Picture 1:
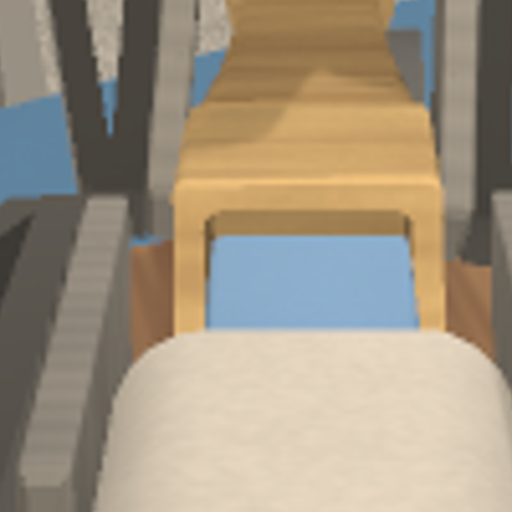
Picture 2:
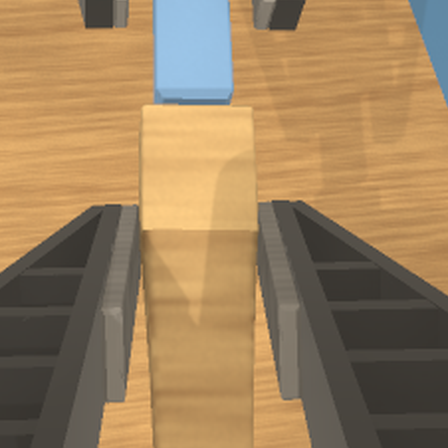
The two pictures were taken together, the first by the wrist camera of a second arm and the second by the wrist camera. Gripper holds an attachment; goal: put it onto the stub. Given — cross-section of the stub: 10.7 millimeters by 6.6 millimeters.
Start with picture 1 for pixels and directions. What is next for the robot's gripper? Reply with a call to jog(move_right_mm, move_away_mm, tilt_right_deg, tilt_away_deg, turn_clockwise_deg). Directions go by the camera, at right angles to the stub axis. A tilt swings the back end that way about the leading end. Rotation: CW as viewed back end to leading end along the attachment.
jog(0.1, 0.1, 0, 0, 0)
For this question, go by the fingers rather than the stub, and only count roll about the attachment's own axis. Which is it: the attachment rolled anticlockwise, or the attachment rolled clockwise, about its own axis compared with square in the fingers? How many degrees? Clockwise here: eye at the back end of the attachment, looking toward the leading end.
5° clockwise
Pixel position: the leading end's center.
(308, 277)
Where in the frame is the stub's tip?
(311, 290)
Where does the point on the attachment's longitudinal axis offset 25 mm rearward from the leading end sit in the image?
(309, 158)
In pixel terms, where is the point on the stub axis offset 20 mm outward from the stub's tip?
(309, 190)
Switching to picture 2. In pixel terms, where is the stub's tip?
(193, 105)
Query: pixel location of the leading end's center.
(194, 119)
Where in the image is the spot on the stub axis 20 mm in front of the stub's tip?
(197, 250)
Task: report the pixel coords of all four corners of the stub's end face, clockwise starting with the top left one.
(161, 97), (228, 98), (224, 112), (159, 111)
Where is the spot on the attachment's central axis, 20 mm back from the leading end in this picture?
(198, 266)
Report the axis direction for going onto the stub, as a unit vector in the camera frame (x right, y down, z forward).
[-0.01, -0.86, 0.51]
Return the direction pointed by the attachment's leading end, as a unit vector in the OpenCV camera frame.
[0.00, -0.86, 0.51]
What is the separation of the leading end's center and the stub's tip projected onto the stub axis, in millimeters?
2.1
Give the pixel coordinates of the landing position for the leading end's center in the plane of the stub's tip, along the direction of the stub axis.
(194, 104)
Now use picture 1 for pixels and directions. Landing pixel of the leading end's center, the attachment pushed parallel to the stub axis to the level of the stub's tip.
(309, 289)
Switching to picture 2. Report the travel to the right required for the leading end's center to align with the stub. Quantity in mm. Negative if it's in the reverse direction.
-0.1
